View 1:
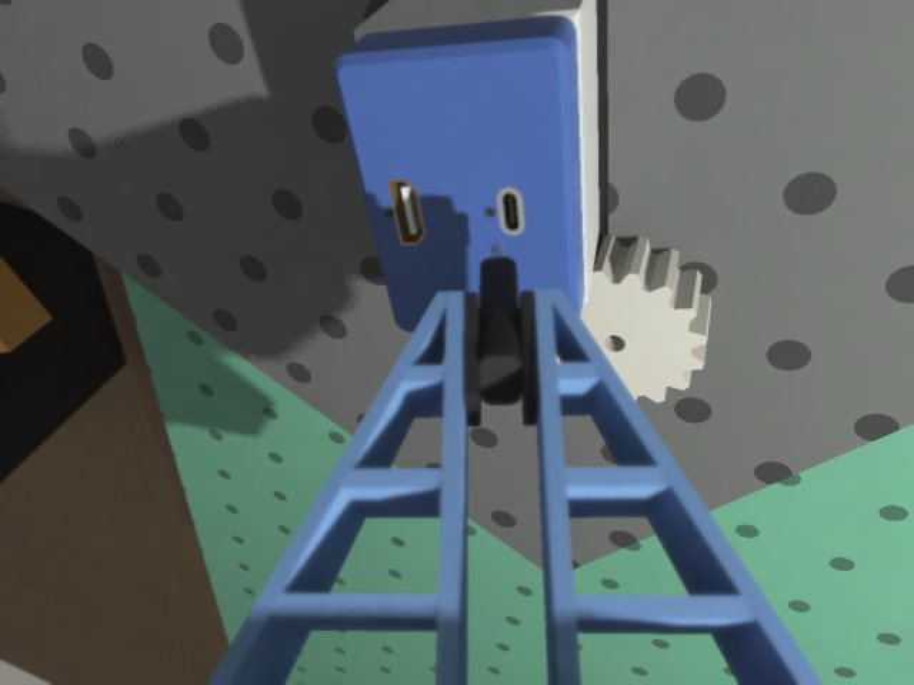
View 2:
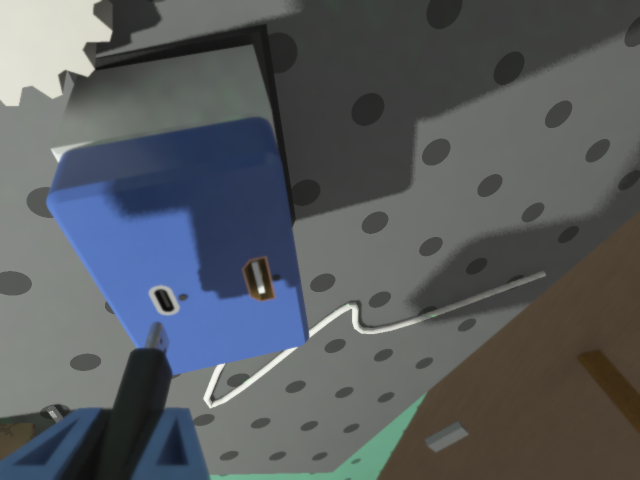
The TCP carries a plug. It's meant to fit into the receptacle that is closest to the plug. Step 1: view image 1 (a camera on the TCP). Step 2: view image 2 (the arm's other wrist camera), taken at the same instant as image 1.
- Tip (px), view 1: [498, 260]
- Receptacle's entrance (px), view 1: [510, 212]
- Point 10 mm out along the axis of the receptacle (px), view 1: [501, 236]
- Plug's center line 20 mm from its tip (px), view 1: [499, 321]
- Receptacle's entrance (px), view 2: [164, 300]
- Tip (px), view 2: [160, 332]
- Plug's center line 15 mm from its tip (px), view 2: [142, 399]
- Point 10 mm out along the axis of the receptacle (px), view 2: [163, 335]
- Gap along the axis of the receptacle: 12 mm
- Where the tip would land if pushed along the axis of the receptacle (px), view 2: [162, 289]
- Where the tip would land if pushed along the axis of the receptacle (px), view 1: [509, 229]

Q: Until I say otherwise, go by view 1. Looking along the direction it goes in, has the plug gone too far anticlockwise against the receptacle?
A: No

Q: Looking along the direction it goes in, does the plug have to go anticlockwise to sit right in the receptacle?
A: Yes

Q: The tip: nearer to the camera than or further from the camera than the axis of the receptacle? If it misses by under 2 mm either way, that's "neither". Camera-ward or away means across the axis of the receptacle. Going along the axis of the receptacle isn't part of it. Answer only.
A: Further

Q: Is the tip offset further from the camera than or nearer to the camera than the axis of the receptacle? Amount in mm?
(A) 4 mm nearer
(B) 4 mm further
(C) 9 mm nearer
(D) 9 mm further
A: B

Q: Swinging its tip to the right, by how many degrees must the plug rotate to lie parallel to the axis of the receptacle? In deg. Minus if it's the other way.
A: 11

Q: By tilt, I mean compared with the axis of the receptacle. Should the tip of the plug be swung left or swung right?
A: It should be swung right.

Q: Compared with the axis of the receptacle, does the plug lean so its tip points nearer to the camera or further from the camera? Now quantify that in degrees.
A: Further, 4°

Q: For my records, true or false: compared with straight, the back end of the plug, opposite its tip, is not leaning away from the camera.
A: True

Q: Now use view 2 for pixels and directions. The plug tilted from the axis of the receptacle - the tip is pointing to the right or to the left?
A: Right

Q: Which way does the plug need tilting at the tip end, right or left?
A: Left
